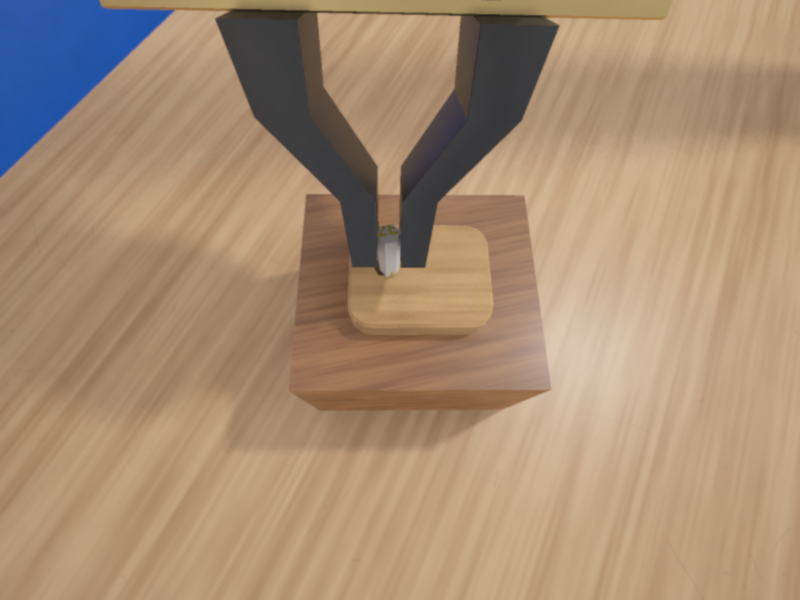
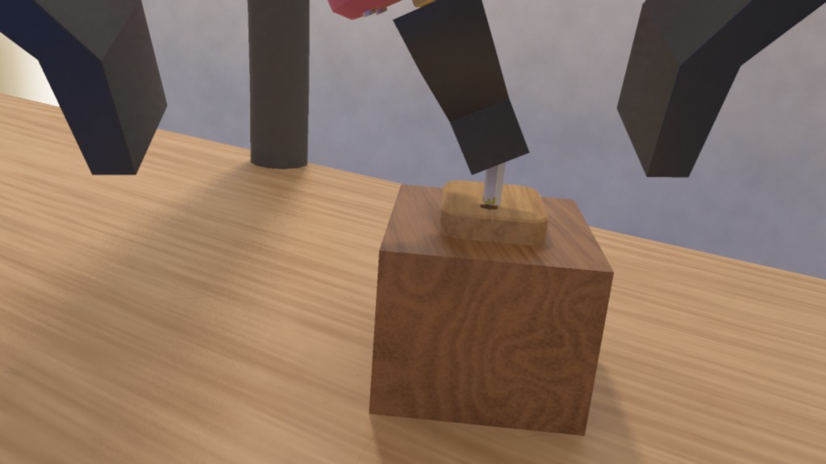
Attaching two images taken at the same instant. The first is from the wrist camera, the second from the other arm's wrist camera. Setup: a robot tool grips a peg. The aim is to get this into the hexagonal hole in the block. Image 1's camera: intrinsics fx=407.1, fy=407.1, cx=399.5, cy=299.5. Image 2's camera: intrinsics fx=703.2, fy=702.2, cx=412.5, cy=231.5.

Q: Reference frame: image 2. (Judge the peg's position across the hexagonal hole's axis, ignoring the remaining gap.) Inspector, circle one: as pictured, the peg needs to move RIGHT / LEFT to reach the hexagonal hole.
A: Left

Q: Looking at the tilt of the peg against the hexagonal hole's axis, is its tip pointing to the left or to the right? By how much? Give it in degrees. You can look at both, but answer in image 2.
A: 0°

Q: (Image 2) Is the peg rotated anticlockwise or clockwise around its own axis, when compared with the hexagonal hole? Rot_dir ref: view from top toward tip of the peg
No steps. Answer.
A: anticlockwise

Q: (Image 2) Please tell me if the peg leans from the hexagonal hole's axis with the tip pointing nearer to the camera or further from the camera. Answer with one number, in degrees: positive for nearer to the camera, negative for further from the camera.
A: -1

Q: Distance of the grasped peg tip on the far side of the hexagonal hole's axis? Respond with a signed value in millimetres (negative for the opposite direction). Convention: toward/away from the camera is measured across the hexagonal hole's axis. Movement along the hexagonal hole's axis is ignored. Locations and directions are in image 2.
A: 2.1

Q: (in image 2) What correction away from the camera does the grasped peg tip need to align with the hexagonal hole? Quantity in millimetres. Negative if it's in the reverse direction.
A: -2.1
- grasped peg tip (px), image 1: (389, 267)
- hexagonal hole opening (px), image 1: (384, 267)
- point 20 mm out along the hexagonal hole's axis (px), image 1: (383, 239)
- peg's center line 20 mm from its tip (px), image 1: (388, 239)
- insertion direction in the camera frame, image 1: [-0.02, 0.36, 0.93]
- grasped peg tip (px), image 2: (491, 202)
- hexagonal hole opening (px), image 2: (488, 206)
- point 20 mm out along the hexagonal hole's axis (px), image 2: (494, 155)
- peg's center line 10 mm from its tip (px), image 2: (494, 177)
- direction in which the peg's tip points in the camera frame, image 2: [-0.07, 0.94, 0.33]
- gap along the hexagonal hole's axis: 1.3 mm
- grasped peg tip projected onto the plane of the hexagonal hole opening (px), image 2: (491, 205)
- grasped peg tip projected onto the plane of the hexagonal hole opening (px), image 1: (389, 269)
